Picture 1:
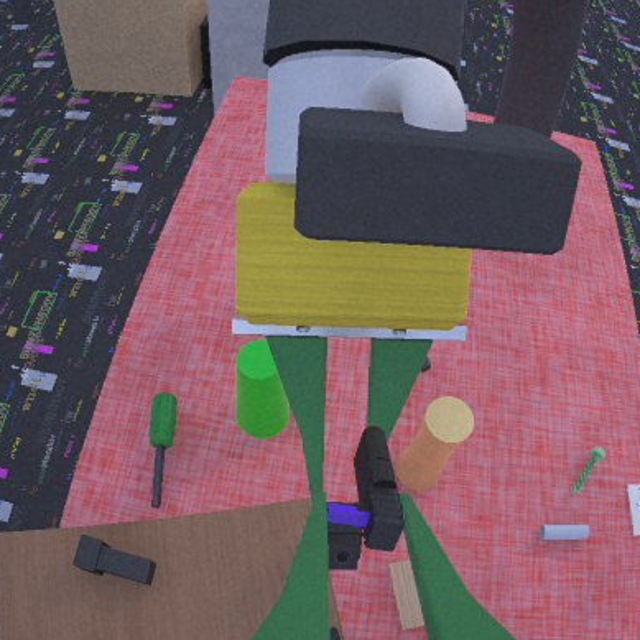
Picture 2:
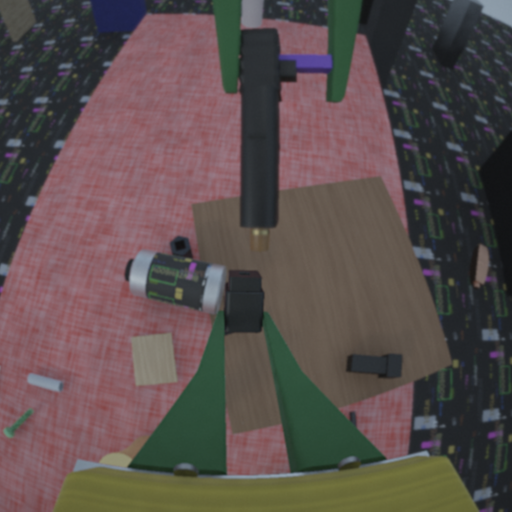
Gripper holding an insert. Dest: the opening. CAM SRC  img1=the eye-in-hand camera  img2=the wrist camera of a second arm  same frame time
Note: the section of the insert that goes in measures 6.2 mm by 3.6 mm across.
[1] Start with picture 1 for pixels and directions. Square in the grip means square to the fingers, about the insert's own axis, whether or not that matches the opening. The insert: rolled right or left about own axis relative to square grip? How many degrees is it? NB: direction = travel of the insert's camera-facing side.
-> Hard to tell from this view: somewhere between 7° right and 44° right. I'd look again from closer, or from another side.
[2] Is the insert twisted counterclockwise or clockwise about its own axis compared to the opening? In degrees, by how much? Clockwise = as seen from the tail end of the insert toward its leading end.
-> Hard to tell from this view: somewhere between 39° clockwise and 1° clockwise. A closer look or another angle would help.
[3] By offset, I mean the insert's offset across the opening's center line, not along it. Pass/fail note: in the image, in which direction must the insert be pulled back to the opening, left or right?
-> Left
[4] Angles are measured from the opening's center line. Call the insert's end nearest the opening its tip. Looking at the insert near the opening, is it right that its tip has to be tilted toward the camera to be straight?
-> Yes
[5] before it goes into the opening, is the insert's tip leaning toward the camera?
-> no
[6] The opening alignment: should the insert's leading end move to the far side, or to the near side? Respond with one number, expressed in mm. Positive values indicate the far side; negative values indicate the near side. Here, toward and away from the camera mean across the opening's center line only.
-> 76
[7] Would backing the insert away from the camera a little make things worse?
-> No
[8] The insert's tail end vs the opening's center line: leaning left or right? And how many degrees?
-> 2° right
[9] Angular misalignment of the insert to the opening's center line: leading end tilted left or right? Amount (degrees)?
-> 2° left
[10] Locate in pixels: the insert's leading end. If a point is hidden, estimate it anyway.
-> (367,438)
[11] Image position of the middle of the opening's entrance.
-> (342,557)
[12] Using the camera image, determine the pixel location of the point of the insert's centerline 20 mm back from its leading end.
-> (374,478)
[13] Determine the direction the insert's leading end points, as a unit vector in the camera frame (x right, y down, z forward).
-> [-0.07, -0.40, 0.92]
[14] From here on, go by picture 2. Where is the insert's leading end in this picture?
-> (259,248)
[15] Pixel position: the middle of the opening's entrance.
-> (244,273)
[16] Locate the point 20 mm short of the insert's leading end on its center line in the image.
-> (261,146)
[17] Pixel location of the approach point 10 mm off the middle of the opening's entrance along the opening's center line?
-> (245,250)
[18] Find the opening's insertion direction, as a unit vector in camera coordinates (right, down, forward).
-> [-0.04, 1.00, 0.06]
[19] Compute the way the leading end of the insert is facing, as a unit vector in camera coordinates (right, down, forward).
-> [-0.01, 0.99, 0.12]
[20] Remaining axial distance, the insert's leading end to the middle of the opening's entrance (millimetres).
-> 21 mm
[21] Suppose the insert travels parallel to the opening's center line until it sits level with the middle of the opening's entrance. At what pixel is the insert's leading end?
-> (254,345)
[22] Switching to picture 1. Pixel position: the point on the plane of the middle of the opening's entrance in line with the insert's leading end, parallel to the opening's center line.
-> (363,400)
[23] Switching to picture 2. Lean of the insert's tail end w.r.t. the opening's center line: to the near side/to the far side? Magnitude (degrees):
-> 4° to the near side
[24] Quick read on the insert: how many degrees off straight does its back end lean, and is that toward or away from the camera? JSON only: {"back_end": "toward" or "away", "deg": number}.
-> {"back_end": "toward", "deg": 4}
